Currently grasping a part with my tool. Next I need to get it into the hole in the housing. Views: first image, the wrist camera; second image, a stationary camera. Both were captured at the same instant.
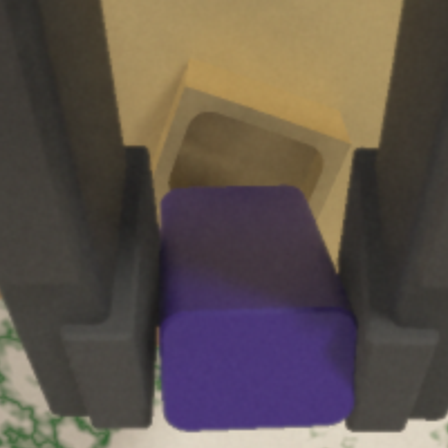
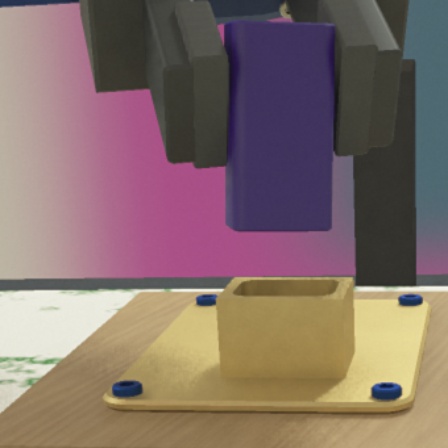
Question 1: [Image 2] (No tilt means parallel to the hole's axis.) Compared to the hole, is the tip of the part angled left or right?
Left.
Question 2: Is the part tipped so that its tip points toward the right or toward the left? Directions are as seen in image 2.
Its tip points toward the left.
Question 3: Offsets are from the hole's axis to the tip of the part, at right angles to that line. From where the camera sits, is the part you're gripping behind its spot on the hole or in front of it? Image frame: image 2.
In front
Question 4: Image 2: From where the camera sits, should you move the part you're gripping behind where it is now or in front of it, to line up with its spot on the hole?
Behind
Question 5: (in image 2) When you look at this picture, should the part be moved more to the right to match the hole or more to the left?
right
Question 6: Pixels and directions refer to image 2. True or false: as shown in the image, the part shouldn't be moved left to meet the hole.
True
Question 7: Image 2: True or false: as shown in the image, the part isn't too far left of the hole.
False
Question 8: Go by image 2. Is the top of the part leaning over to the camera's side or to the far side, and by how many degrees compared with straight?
To the far side, 4 degrees.
